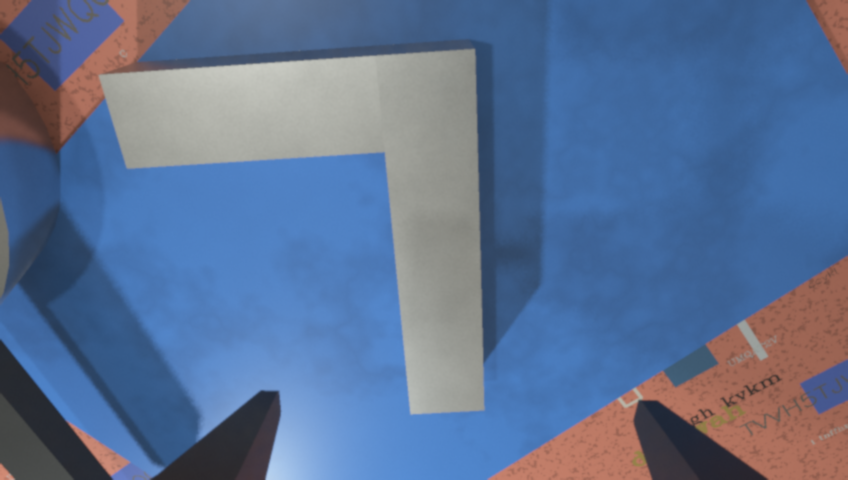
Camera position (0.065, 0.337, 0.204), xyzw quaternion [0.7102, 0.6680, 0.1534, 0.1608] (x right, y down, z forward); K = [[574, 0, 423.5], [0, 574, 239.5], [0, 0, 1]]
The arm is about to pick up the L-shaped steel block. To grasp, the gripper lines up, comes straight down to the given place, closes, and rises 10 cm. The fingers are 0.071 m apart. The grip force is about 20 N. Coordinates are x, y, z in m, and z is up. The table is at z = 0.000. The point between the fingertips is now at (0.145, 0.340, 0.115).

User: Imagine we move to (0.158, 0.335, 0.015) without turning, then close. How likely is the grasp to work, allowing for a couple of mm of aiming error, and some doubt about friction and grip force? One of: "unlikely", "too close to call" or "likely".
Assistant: too close to call
